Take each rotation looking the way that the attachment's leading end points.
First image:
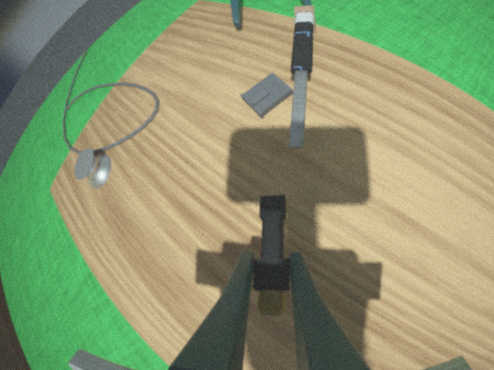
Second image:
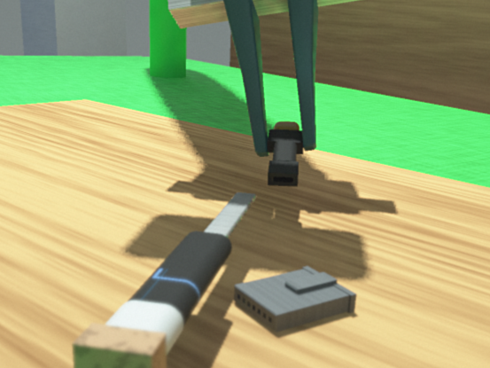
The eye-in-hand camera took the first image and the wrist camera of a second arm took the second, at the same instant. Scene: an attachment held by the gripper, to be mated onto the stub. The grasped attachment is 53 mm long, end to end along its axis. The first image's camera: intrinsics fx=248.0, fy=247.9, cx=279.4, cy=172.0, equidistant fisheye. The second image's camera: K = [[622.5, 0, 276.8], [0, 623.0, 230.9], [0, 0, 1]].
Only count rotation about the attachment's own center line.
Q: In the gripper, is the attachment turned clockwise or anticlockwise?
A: Anticlockwise
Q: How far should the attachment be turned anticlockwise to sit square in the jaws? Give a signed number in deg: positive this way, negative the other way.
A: -11
